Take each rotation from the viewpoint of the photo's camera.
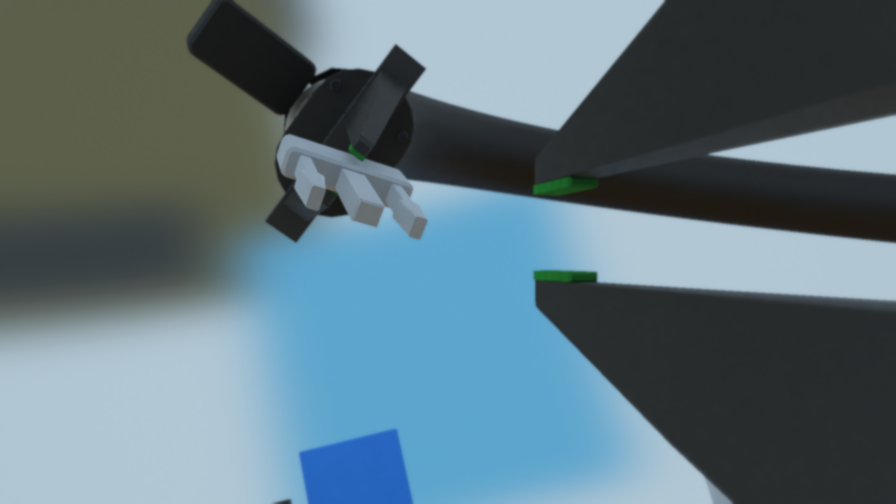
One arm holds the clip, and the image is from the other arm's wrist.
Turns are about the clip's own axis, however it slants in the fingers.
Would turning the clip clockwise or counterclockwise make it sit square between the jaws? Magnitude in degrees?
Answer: Clockwise, 17.7°
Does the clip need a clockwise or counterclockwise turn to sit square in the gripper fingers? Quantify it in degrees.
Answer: Clockwise, 17.7°
